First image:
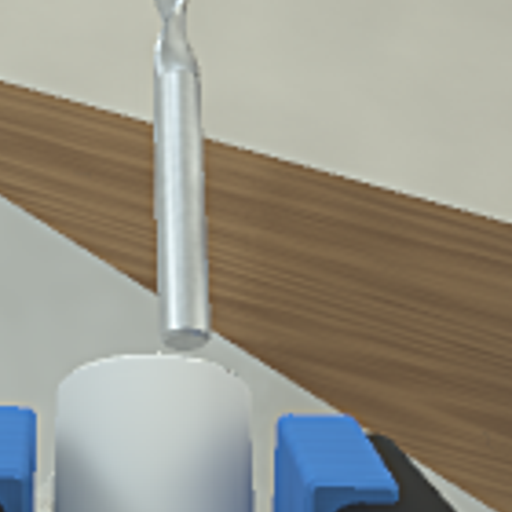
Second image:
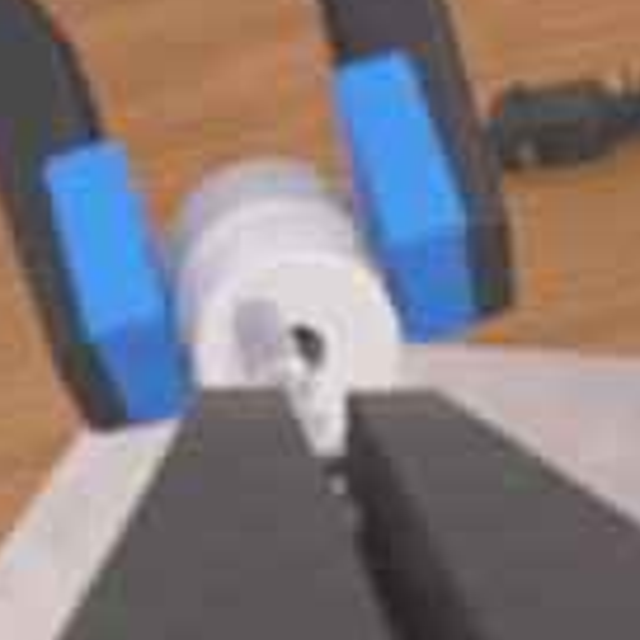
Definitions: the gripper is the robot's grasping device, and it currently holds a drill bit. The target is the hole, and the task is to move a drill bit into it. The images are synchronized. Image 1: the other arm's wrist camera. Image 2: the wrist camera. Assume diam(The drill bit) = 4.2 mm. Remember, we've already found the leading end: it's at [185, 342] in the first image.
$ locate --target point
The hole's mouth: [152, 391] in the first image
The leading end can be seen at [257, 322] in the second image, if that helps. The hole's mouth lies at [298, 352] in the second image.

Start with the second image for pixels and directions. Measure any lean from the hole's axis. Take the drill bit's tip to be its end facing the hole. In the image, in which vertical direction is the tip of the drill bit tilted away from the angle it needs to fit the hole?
Down
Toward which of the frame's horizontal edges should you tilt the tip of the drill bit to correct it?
Toward the top edge
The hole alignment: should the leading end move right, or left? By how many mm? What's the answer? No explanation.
right, 3.5 mm
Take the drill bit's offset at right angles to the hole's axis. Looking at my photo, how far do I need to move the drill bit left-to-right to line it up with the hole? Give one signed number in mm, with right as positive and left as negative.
+3.5 mm
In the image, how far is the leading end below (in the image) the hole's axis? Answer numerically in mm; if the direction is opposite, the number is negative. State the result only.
-3.0
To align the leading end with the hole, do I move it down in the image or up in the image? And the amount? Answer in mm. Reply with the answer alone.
down, 3.0 mm
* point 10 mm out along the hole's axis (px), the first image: [152, 282]
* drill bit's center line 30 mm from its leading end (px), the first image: [174, 33]
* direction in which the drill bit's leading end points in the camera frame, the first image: [0.00, 0.87, -0.49]
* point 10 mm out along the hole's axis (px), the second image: [309, 383]
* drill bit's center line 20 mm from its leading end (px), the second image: [277, 376]
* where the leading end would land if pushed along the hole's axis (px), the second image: [255, 314]
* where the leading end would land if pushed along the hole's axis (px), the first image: [185, 373]
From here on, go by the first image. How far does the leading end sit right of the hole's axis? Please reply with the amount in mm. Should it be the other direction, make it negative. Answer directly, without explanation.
2.7
